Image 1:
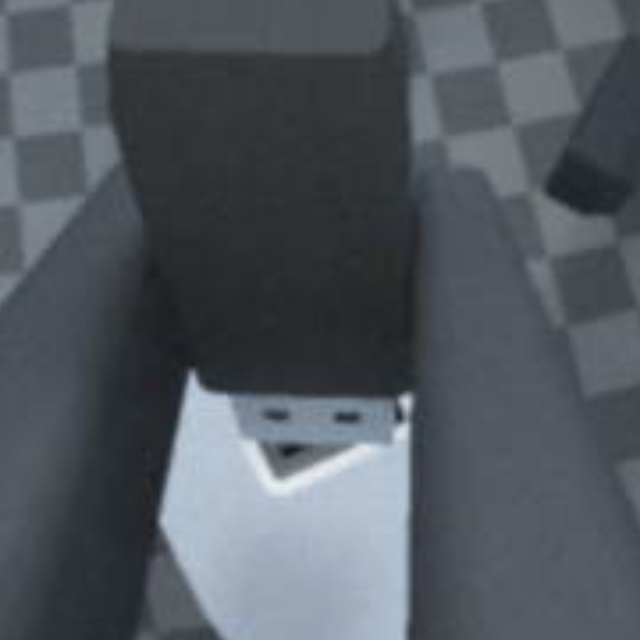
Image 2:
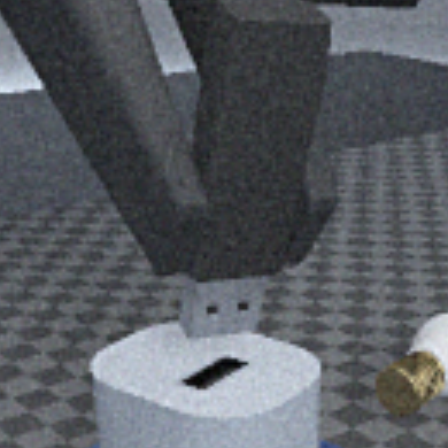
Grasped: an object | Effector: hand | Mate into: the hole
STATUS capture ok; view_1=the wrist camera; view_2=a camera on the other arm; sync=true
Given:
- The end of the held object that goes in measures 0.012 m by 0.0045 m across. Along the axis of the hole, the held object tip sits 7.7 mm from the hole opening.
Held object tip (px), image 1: (319, 420)
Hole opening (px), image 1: (330, 426)
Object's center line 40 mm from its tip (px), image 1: (267, 115)
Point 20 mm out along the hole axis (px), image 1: (328, 395)
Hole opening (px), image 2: (215, 372)
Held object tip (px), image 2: (217, 327)
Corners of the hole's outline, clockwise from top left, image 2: (178, 382), (225, 355), (250, 363), (203, 391)
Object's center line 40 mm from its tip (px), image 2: (262, 82)
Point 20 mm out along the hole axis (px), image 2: (211, 254)
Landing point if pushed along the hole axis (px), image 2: (218, 370)
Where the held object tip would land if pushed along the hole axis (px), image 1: (320, 430)
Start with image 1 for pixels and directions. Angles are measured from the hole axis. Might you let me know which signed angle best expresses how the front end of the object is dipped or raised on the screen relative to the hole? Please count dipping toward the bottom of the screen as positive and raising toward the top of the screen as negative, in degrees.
+17°
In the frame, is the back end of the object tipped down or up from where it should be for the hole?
up
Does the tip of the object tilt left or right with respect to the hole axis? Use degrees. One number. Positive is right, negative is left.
4
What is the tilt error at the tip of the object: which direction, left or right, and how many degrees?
Right, 4°
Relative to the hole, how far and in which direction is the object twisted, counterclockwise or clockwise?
It's twisted 29° clockwise.
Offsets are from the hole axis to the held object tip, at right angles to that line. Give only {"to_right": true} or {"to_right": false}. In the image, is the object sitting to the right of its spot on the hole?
{"to_right": false}
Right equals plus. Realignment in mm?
0.8 mm
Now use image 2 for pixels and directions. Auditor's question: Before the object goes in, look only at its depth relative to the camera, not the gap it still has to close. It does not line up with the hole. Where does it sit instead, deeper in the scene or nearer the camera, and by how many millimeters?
Deeper in the scene, 0.6 mm
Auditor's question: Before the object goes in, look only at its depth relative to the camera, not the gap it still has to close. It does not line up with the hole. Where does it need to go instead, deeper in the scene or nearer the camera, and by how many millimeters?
Nearer the camera, 0.6 mm
